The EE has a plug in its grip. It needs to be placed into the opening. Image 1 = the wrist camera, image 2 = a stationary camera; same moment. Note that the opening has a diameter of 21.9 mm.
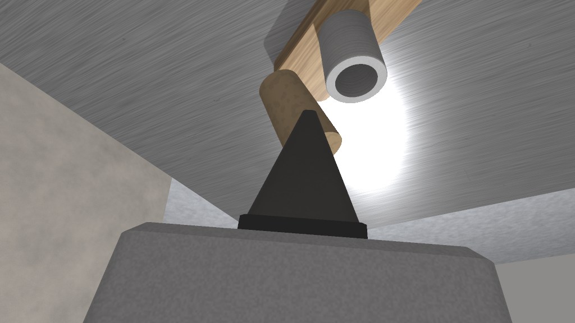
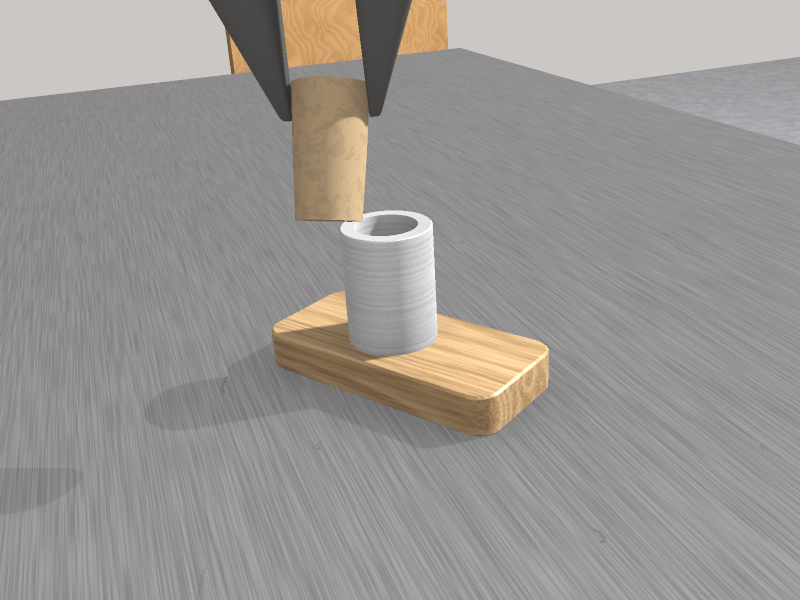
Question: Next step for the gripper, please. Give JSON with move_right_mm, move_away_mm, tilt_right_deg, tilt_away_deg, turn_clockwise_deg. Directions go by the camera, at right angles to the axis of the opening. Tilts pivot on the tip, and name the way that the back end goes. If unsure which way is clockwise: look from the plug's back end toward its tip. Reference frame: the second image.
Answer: {"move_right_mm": 17.6, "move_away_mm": 37.5, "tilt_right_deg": -6, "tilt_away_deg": -20, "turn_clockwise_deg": 0}

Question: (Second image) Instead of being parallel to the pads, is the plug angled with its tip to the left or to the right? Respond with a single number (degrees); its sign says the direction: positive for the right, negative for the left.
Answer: -3
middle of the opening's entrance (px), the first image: [356, 81]
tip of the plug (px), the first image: [279, 87]
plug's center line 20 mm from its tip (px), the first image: [296, 117]
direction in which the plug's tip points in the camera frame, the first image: [-0.39, -0.77, 0.50]
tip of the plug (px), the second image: [328, 220]
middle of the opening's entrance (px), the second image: [385, 224]
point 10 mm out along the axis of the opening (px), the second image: [383, 196]
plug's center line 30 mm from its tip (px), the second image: [330, 116]
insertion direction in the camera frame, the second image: [0.06, 0.91, 0.41]
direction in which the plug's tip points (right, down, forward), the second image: [-0.02, 1.00, 0.07]
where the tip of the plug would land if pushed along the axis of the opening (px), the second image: [333, 270]
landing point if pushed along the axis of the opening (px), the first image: [278, 65]

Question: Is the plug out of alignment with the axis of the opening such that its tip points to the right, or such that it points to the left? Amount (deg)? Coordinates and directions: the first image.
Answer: left, 20°

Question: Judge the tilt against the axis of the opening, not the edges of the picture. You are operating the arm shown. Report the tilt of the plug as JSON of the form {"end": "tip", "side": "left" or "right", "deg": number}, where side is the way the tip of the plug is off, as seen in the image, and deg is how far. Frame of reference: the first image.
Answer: {"end": "tip", "side": "left", "deg": 20}

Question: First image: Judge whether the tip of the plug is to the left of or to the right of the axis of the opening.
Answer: left
